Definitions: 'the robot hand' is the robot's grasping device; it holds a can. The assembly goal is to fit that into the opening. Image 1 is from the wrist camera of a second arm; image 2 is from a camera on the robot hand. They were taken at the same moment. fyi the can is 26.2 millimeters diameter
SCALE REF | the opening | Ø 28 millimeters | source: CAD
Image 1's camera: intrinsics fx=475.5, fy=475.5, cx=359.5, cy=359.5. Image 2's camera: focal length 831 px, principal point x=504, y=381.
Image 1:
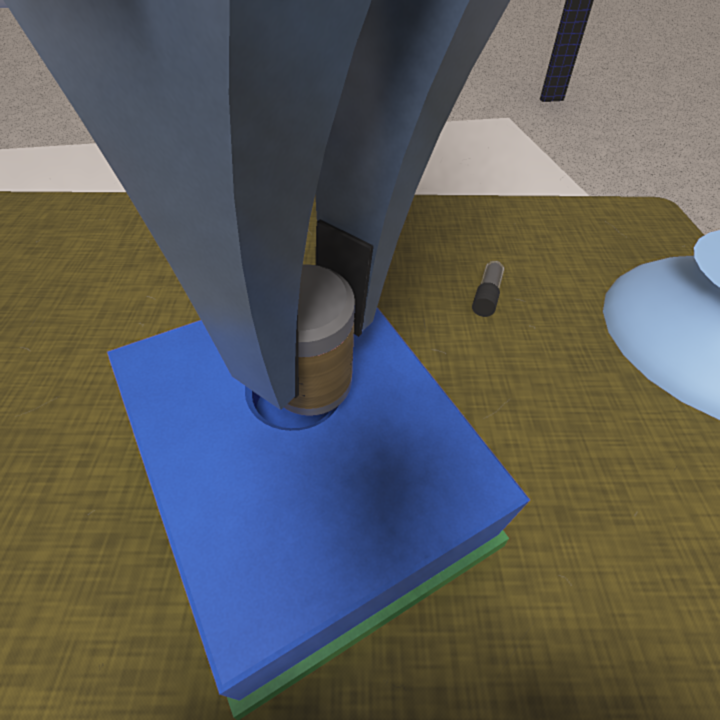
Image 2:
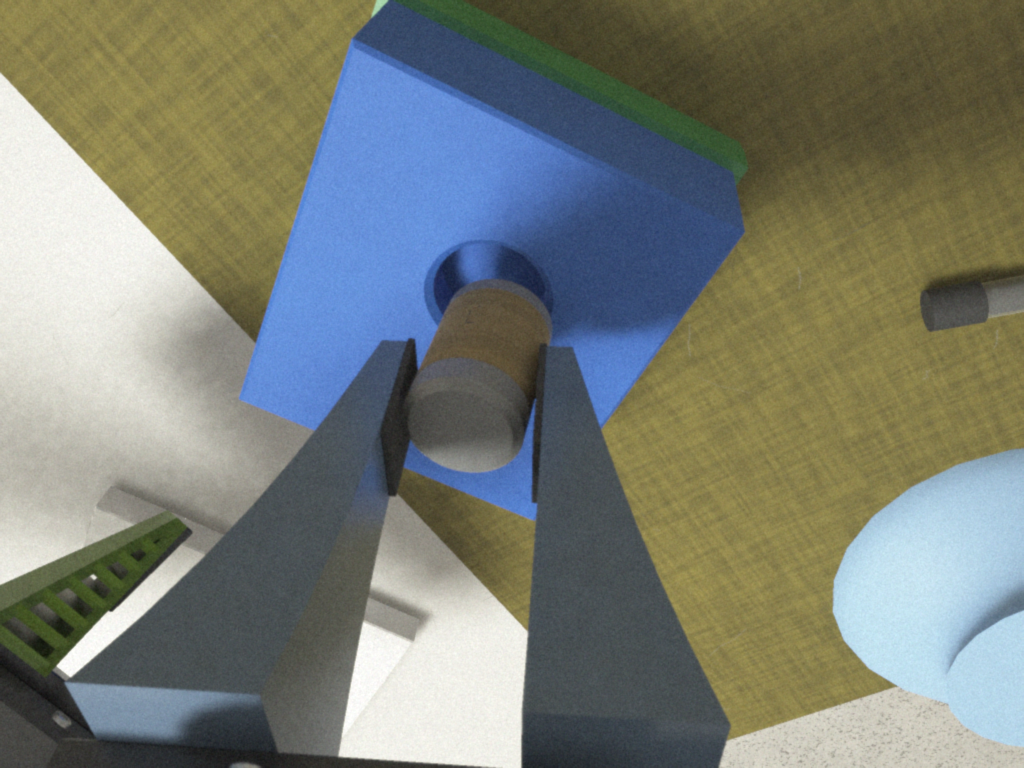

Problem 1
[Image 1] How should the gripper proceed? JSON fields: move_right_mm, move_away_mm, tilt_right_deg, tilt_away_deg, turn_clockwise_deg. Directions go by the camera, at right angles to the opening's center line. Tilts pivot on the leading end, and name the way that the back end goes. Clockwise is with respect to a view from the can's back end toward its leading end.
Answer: {"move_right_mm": -5.5, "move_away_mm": 0.4, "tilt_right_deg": 2, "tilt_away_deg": 3, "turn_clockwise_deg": 0}

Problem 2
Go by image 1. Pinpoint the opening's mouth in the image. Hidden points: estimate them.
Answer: x=294, y=387

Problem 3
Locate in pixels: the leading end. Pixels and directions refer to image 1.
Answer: x=311, y=382

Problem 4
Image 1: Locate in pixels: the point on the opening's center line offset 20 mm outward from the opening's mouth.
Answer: x=291, y=349

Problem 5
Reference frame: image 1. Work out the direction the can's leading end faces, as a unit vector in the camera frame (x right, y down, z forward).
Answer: [-0.03, 0.56, 0.83]

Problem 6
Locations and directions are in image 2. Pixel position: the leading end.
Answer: x=500, y=320

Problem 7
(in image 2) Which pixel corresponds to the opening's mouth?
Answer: x=488, y=298

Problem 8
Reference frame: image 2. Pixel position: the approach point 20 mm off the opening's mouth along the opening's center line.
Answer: x=475, y=345

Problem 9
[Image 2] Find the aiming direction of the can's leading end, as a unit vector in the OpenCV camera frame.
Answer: [0.20, -0.61, 0.77]

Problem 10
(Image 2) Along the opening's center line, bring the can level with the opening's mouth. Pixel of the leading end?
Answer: x=502, y=314

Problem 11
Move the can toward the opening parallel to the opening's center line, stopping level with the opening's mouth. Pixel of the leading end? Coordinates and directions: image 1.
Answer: x=311, y=387

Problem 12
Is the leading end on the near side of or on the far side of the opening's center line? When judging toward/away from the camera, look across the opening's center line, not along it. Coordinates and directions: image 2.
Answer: Far side

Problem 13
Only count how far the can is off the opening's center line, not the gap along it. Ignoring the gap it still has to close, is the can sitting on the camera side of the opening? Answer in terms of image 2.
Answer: No

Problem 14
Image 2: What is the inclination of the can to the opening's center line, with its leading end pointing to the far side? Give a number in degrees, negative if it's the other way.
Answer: -1

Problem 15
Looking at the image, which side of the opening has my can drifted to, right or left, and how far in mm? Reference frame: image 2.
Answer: Right, 4.3 mm

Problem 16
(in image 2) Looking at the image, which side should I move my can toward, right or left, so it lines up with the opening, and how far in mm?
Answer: Left, 4.3 mm
